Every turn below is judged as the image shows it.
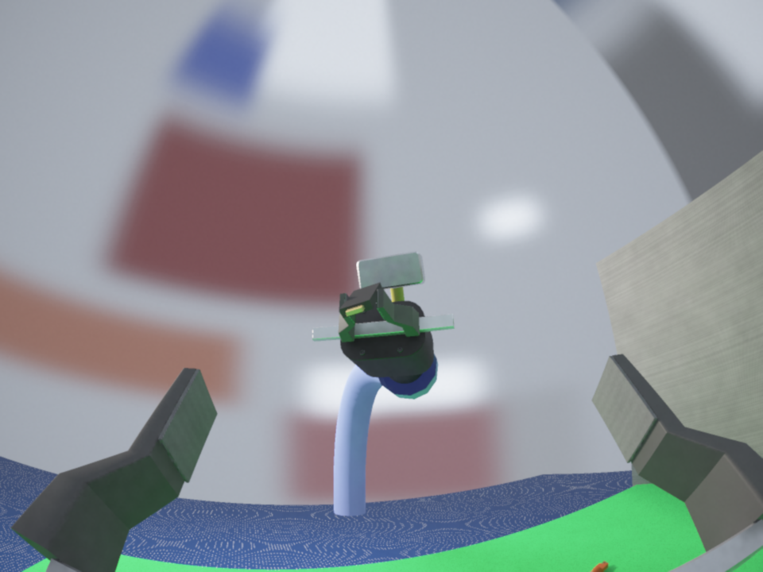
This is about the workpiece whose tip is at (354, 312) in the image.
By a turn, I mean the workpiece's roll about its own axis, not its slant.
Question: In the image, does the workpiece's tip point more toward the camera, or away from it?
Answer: toward

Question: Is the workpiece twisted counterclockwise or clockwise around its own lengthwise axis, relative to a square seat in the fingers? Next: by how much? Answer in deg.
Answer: 11° counterclockwise
